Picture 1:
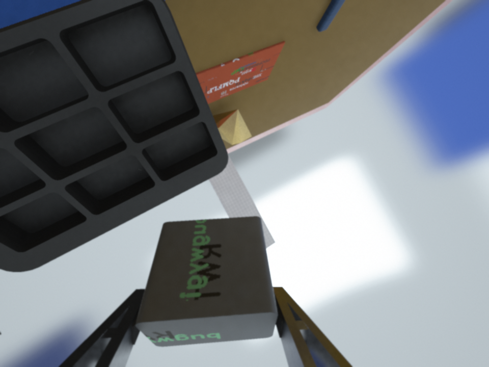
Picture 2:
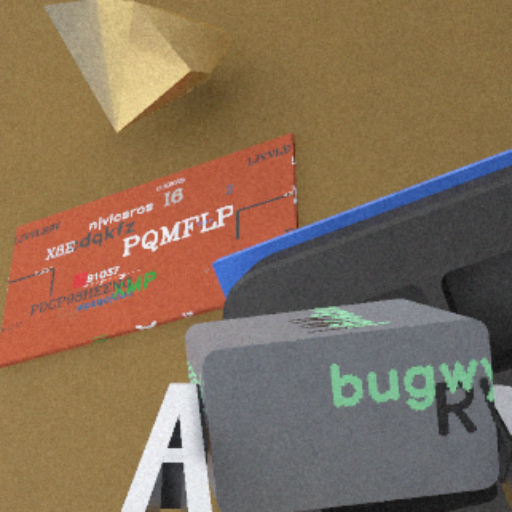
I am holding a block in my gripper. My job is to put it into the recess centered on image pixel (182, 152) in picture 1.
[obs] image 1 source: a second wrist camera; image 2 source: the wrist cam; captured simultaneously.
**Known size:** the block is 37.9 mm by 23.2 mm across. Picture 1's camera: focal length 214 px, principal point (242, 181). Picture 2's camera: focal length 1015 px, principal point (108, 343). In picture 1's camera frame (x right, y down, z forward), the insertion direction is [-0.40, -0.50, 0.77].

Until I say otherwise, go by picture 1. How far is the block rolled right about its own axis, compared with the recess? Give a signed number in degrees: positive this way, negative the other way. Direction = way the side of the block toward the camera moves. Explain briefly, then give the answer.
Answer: Across its leading end, its midline runs from (168, 240) to (260, 234)
Matched to the recess, that would run from (173, 246) to (259, 226)
So it's rolled about 15° right
So: +15
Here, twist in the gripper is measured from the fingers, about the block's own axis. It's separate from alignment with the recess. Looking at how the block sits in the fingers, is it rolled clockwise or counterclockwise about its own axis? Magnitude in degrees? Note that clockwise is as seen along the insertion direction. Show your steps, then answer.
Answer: Across its leading end, its midline runs from (168, 240) to (260, 234)
Square in the fingers, that would run from (167, 236) to (260, 237)
So it's rolled about 7° counterclockwise
So: Counterclockwise, 7 degrees
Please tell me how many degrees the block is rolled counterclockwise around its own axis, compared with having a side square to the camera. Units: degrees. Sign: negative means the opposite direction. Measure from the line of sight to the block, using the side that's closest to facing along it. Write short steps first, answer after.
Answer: Across its leading end, its midline runs from (168, 240) to (260, 234)
Square to the camera, that would run from (167, 236) to (260, 237)
So it's rolled about 7° counterclockwise
So: +7
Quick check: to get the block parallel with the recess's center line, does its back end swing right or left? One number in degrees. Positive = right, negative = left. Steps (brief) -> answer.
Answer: Leading end at (215, 237)
30 mm back along its center line: (211, 319)
If it were straight, that would be at (244, 306)
The difference has a component of 36.2 px left
At about 3.43 px/mm, that's 36.2 / 3.43 = 10.6 mm
Its back end leans asin(10.6 / 30) = 21° that way, so its leading end points right
So: +21
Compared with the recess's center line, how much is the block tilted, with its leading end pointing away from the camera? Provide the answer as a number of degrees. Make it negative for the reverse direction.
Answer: -3
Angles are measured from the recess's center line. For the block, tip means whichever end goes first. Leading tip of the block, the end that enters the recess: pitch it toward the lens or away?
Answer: Away
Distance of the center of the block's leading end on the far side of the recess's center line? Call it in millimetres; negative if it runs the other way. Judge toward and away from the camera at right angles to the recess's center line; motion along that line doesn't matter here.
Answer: +12.9
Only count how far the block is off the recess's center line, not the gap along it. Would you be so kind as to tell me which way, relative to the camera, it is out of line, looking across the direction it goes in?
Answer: Away from the camera
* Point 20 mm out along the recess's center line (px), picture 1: (189, 168)
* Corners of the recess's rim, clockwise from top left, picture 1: (139, 150), (204, 120), (218, 154), (162, 182)
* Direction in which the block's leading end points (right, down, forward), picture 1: [-0.07, -0.64, 0.76]
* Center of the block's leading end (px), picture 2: (305, 380)
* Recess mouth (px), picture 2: (352, 360)
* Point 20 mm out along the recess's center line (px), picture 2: (341, 387)
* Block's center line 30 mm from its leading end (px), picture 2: (346, 415)
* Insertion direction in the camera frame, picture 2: [0.33, -0.26, 0.91]
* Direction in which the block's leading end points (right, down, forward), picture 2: [0.01, -0.12, 0.99]
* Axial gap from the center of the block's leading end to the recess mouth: 58.0 mm
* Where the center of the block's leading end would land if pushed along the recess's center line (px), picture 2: (346, 302)
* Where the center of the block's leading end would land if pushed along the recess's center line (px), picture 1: (187, 171)
